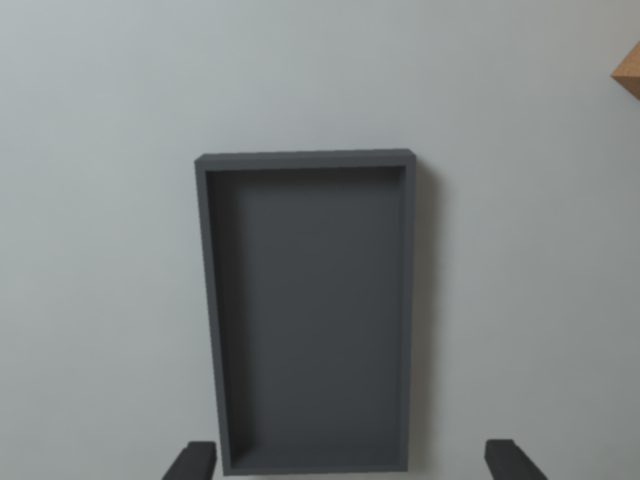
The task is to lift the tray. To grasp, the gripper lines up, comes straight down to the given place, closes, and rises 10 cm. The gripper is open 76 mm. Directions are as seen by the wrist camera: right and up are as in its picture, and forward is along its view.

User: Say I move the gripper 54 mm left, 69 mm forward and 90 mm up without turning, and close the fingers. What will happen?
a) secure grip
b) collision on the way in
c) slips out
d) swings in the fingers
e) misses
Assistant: b
